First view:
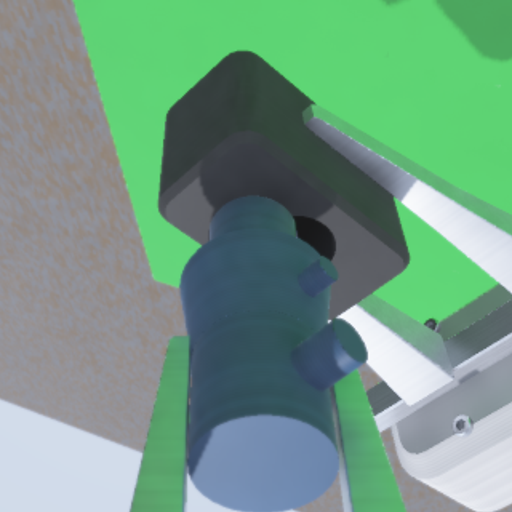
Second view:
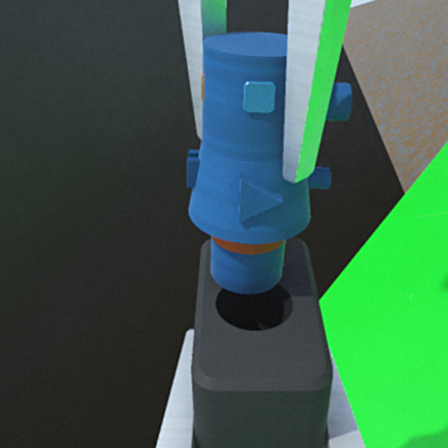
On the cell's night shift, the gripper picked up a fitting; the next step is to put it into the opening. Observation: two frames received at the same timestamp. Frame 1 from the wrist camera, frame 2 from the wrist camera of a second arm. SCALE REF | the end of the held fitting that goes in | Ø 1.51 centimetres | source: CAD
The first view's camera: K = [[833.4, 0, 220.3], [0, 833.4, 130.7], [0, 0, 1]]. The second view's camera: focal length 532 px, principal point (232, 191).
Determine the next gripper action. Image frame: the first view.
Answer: Tilt the fitting's tail end 3.1 degrees away from the camera, pivoting on its tip. Shift the fitting 7 mm right and 6 mm away from the camera. Then guide it straight in.
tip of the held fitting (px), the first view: (252, 229)
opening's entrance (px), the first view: (293, 248)
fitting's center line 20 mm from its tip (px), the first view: (256, 310)
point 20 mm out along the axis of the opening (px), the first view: (302, 334)
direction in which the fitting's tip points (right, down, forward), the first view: [0.00, -0.52, 0.86]
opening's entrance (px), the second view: (254, 302)
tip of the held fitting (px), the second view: (246, 272)
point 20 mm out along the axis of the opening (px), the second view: (256, 217)
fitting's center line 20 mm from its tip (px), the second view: (250, 188)
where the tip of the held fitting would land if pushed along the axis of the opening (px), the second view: (246, 274)
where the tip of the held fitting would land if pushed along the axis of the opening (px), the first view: (252, 227)
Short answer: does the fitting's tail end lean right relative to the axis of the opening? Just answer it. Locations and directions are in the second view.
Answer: yes
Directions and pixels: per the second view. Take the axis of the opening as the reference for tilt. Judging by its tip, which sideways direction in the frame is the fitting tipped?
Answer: Left
